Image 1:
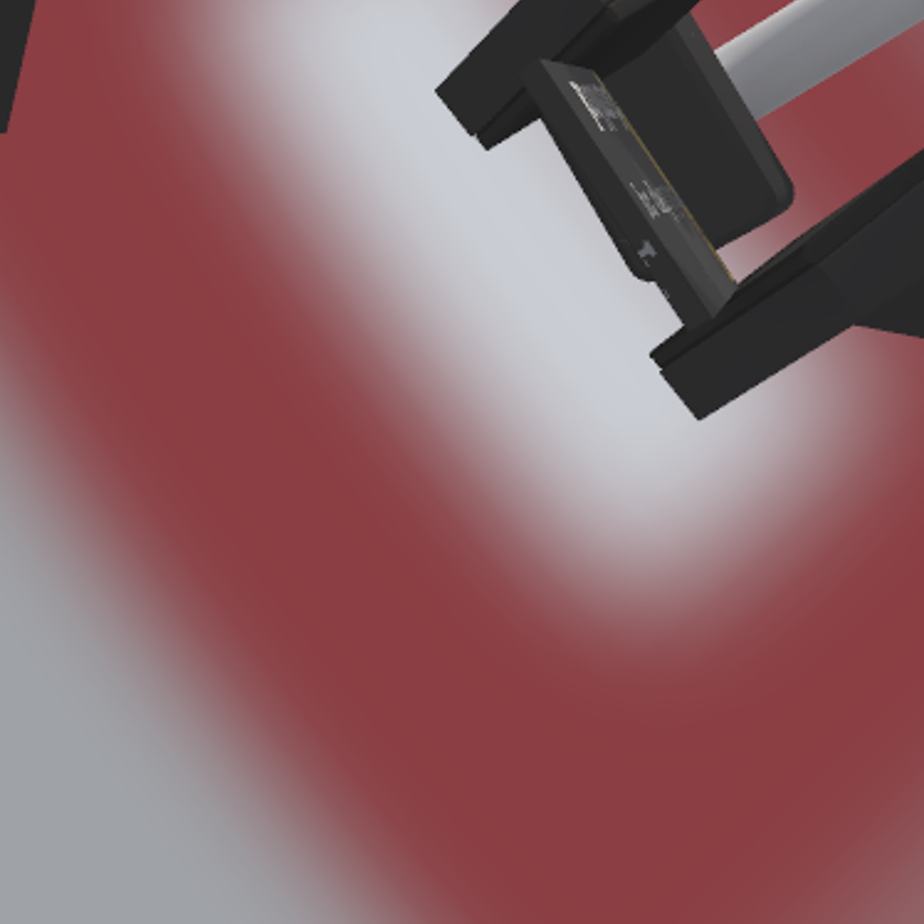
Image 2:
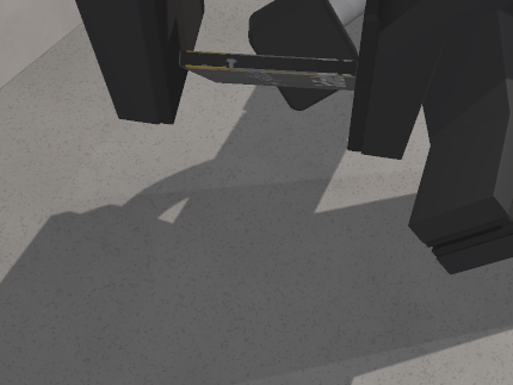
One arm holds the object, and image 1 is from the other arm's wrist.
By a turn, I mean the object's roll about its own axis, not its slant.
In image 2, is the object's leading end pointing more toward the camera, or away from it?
Away
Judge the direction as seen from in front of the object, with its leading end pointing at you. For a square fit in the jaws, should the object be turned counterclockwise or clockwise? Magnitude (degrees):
Counterclockwise, 5°
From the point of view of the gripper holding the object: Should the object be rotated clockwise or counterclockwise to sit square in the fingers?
Clockwise
